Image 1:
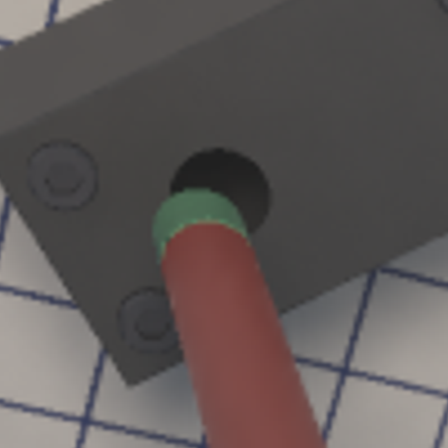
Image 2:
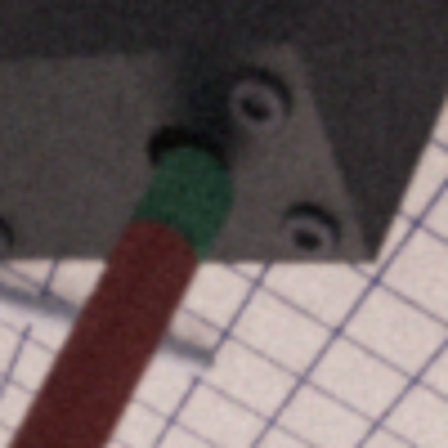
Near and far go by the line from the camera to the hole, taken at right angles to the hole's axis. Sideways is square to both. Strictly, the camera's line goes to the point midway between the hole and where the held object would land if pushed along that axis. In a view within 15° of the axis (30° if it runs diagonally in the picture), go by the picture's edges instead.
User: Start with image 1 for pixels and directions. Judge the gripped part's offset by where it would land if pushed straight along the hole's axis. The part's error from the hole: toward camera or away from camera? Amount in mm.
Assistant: Away from camera, 2 mm.
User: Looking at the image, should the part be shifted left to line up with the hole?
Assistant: No
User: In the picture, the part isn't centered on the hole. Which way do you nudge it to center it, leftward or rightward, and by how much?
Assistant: Rightward, 3 mm
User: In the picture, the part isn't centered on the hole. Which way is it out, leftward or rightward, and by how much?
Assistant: Leftward, 3 mm
